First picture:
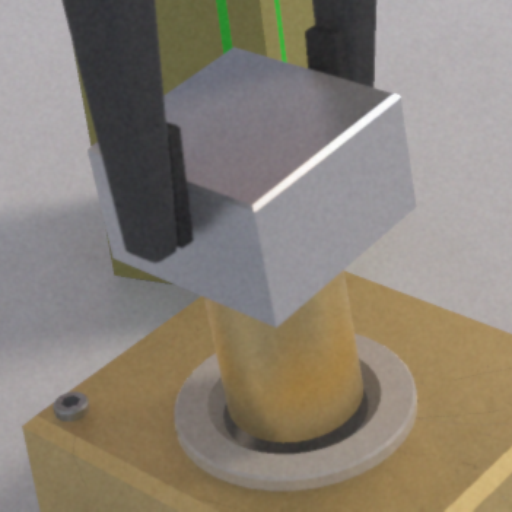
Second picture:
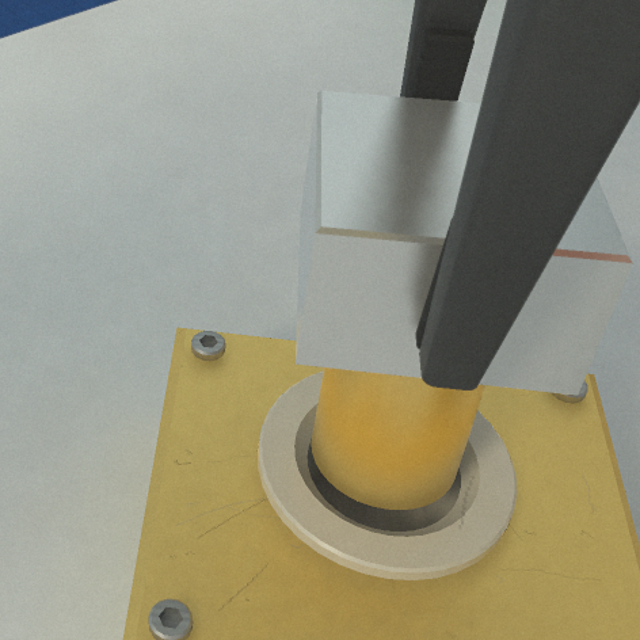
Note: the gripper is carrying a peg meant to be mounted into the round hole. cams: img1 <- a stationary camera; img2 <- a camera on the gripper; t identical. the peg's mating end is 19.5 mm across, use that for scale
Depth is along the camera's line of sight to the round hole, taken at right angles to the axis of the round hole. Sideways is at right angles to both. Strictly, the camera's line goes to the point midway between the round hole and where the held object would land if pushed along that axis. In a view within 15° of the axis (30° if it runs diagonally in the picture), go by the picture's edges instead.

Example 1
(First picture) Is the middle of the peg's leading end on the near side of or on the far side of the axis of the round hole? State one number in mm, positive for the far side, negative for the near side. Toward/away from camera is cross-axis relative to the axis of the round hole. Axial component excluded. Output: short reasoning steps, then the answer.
The first picture: bottom at (295, 394), round hole at (294, 397)
The second picture: bottom at (383, 451), round hole at (386, 457)
Let g be the gap along the axis, d the offset away from the first picture's camera, and s the offset to the right in the first picture
s ≈ 0.2 mm
In the first picture it looks 0.3 mm out along the axis: 0.8 g + 0.6 d = 0.3
In the second picture it looks 0.6 mm out along the axis: 0.63 g - 0.39 d - 0.67 s = 0.6
Solving: g = 0.8 mm, d = -0.6 mm
Final answer: -0.6
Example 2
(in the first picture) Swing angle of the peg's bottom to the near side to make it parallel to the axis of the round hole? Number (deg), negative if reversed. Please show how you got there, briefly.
If it were straight, the peg would be seen about 53° from end-on
It's seen about 50° from end-on
Its tail end leans 53 - 50 = 3° to the near side, so its bottom points to the far side
Final answer: 3
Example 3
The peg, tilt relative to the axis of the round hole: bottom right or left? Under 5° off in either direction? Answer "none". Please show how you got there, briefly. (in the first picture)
Bottom at (295, 394)
30 mm back along its center line: (261, 220)
If it were straight, that would be at (270, 213)
The difference has a component of 9.5 px left
At about 7.43 px/mm, that's 9.5 / 7.43 = 1.3 mm
Its tail end leans asin(1.3 / 30) = 2° that way, so its bottom points right
Final answer: none
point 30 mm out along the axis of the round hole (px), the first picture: (269, 216)
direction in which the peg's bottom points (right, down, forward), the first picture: [0.17, 0.88, 0.44]
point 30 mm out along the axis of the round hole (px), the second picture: (432, 298)
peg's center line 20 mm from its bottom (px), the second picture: (410, 343)
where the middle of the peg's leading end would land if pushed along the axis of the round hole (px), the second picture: (382, 455)
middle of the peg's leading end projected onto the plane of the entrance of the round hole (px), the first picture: (295, 399)
